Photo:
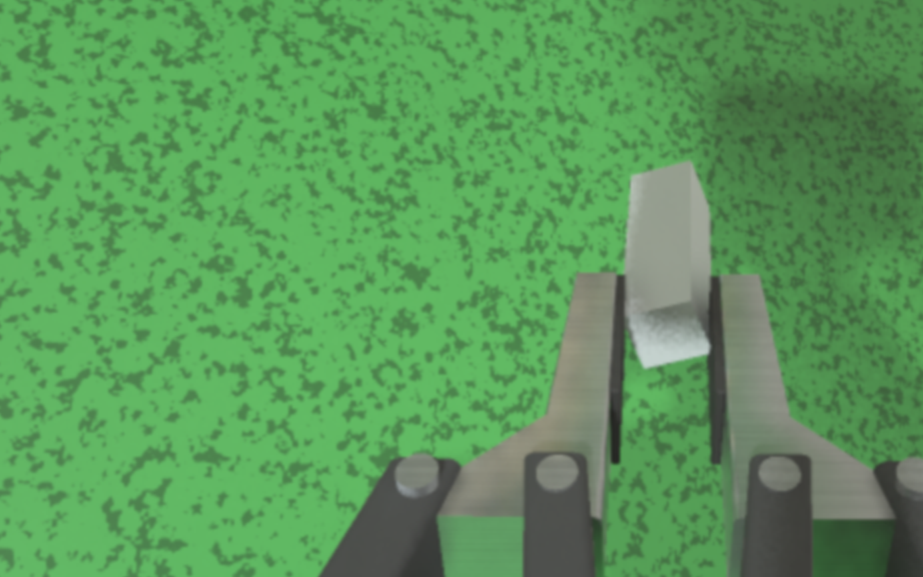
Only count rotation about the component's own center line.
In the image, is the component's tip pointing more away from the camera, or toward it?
Away

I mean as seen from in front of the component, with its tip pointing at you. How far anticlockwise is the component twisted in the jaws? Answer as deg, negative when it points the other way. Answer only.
-20
